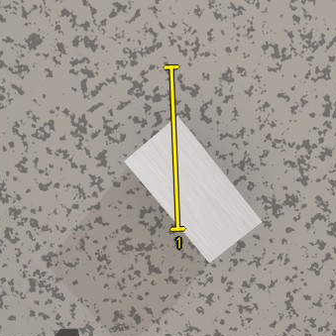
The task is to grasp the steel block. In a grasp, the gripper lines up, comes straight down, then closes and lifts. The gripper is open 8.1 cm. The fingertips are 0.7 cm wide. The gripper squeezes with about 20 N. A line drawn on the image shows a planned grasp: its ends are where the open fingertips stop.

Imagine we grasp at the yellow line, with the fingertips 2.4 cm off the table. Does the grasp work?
No
